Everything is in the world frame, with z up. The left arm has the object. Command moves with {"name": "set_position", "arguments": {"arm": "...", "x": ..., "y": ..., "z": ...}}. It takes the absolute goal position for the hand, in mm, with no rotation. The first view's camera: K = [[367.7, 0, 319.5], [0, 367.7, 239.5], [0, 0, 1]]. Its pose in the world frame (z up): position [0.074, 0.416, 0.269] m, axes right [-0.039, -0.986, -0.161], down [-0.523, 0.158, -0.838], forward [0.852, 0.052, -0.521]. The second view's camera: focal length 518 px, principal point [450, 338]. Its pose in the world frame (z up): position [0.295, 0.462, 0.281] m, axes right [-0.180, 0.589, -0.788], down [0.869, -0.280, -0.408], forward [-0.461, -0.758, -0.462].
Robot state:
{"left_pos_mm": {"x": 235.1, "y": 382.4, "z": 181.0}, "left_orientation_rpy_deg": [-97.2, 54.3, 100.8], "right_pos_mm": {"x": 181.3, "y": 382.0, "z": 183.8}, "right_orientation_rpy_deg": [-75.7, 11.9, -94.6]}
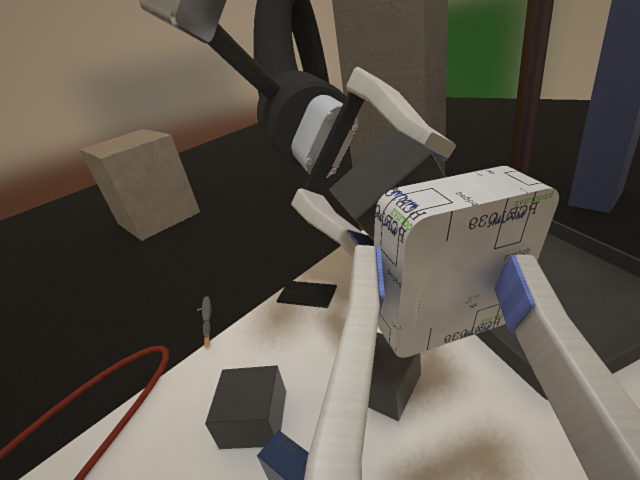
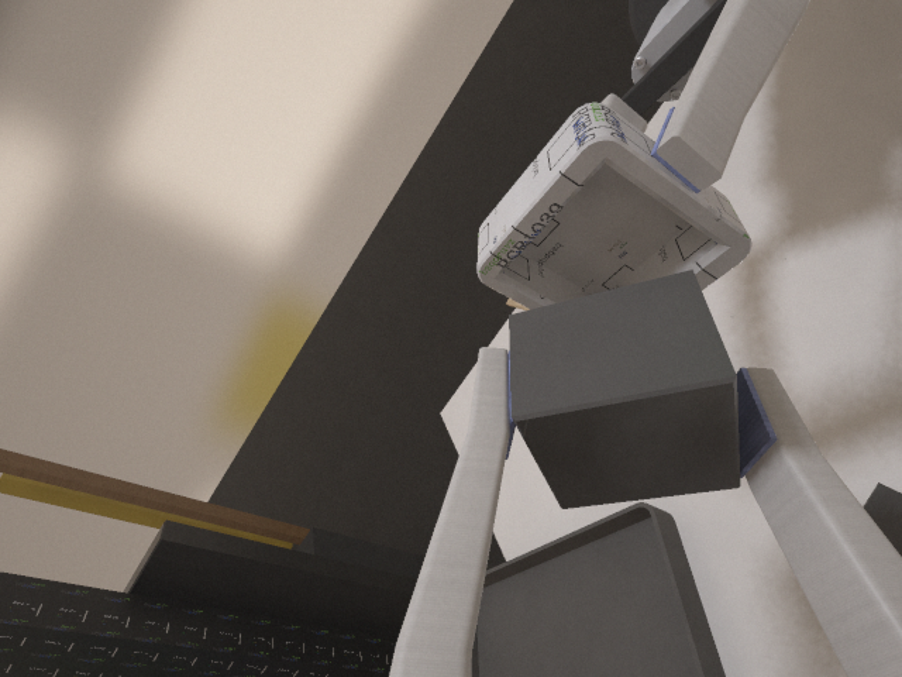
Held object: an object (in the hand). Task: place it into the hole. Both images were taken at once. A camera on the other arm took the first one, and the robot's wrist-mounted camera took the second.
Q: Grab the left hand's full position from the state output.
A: {"x": 235.1, "y": 382.4, "z": 181.0}
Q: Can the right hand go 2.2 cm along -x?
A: {"name": "set_position", "arguments": {"arm": "right", "x": 159.3, "y": 382.0, "z": 183.8}}
